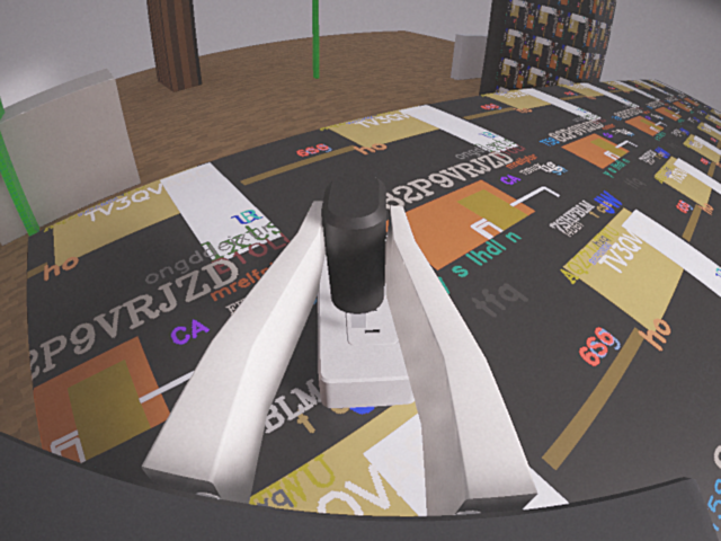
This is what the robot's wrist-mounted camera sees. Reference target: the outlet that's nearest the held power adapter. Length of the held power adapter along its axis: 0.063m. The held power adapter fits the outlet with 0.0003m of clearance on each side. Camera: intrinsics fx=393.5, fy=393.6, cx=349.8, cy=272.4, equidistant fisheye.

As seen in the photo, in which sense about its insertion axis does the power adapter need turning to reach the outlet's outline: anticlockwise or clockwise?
anticlockwise
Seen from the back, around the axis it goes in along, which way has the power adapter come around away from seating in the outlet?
Clockwise
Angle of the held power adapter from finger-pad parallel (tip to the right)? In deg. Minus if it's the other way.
5
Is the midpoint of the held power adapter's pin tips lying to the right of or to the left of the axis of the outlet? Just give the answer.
Left
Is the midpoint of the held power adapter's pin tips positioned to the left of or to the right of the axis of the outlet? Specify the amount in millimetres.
5.1 mm left
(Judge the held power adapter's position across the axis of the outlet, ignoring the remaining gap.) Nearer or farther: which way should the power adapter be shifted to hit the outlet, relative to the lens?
Farther
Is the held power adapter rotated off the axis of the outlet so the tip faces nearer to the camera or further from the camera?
Further
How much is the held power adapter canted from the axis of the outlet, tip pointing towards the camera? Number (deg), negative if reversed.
-3
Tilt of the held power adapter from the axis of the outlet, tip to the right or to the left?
Right
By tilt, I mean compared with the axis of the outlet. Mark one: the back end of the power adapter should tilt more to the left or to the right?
right
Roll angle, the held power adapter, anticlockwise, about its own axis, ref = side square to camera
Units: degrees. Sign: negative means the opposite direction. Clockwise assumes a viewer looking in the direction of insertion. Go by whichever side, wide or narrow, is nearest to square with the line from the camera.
-4
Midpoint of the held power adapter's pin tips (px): (359, 315)
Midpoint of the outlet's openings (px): (370, 320)
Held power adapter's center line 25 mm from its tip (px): (357, 275)
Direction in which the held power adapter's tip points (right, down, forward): [0.04, 0.71, 0.70]
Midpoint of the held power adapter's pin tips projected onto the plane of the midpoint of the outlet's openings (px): (359, 322)
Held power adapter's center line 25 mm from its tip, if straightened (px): (361, 273)
